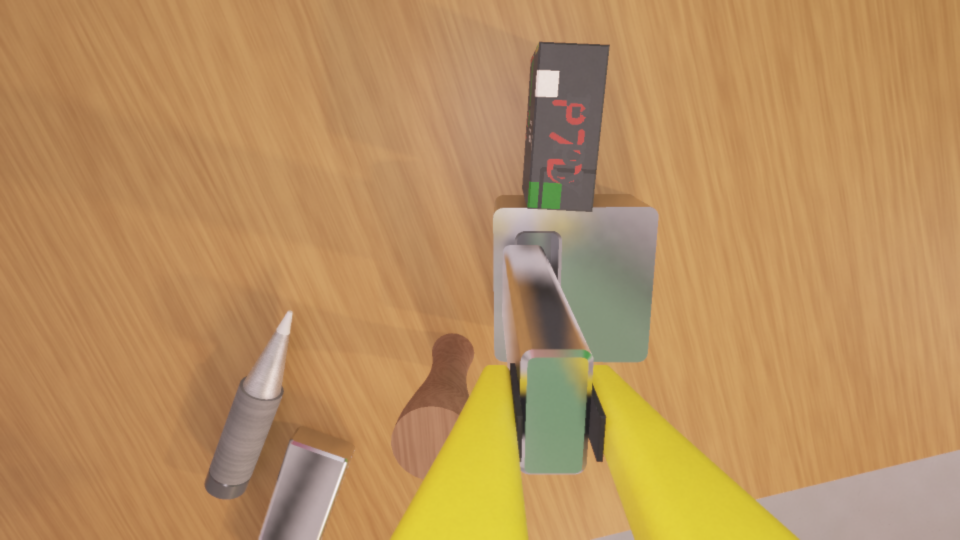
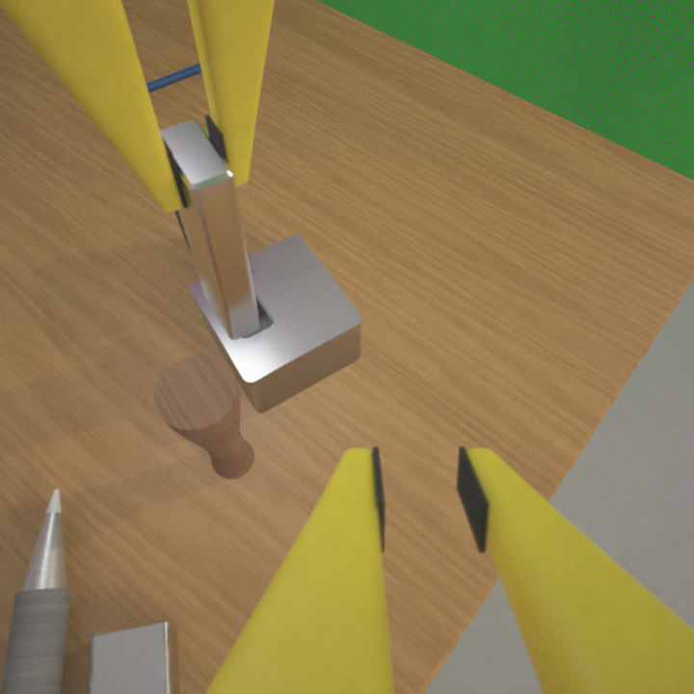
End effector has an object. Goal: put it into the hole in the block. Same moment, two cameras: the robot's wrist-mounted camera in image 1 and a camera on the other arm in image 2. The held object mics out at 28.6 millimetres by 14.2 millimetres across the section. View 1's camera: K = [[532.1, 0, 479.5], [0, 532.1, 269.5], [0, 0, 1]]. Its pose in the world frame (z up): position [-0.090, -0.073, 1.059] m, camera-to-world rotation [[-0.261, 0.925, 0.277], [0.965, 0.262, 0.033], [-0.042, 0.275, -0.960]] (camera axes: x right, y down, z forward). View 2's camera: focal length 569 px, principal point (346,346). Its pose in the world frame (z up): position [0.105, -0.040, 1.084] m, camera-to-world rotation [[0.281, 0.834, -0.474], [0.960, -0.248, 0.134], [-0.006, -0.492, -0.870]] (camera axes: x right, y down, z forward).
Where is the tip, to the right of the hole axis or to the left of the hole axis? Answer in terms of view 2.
Left
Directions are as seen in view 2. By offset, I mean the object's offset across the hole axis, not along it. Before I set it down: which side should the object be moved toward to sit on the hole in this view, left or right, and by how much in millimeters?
Right, 4.9 millimeters
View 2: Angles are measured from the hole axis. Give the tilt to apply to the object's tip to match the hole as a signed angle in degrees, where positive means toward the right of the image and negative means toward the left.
+2°
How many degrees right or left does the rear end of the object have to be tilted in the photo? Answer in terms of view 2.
2° left.
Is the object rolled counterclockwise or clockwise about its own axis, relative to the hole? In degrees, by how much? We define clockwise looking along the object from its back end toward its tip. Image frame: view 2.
Clockwise, 1°
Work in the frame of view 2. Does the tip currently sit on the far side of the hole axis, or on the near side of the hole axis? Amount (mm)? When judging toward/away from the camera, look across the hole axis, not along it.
Near side, 3.7 mm
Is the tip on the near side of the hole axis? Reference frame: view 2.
Yes
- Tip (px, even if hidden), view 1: (522,283)
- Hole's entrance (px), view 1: (537,273)
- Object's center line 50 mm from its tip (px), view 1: (536,341)
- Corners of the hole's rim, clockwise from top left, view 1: (517,233), (559,233), (557,311), (516,311)
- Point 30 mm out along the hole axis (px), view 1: (543,300)
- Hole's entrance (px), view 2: (243,306)
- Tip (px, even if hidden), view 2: (232,311)
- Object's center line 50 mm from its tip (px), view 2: (213,233)
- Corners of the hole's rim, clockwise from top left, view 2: (213,291), (242,276), (273,322), (243,338)
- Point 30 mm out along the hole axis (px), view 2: (230,264)
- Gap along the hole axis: 4.0 mm
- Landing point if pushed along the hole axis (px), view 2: (234,316)
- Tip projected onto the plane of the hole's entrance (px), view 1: (522,280)
